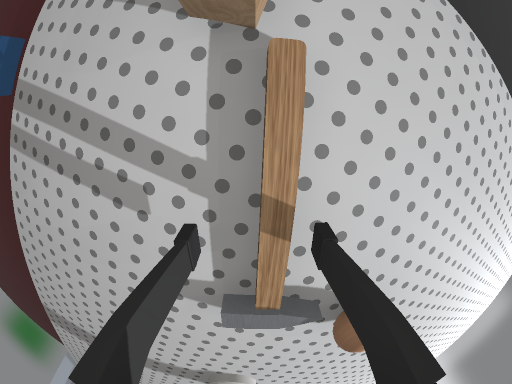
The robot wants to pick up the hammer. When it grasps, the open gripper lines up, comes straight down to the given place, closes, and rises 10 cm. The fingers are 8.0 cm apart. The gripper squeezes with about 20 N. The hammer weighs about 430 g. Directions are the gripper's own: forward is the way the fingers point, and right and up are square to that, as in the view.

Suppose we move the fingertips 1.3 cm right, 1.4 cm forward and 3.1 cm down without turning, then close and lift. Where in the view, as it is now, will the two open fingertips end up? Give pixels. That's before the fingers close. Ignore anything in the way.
[223, 261] and [318, 258]

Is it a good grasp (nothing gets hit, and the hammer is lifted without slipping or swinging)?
Yes.
